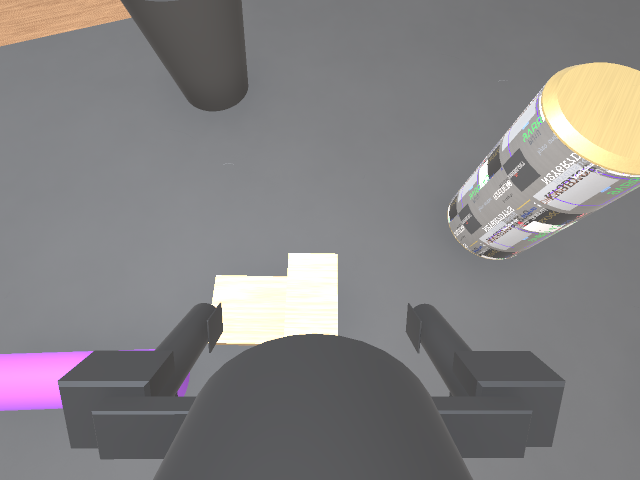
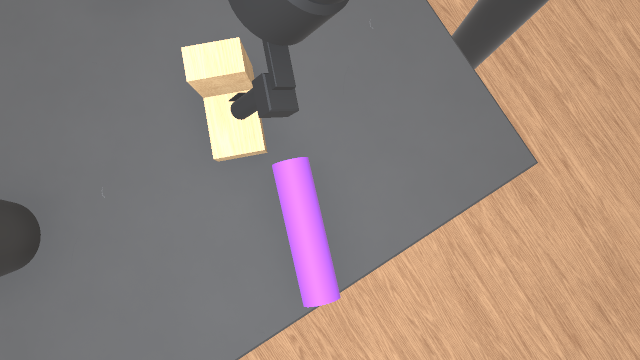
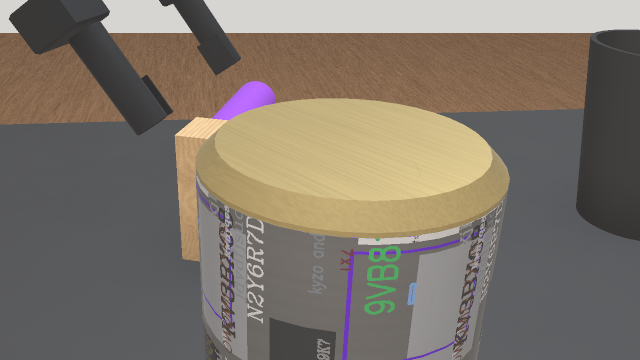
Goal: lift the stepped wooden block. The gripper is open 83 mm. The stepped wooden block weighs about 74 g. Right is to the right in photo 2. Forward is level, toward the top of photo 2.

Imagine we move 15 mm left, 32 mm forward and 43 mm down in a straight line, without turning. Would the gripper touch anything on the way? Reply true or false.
true
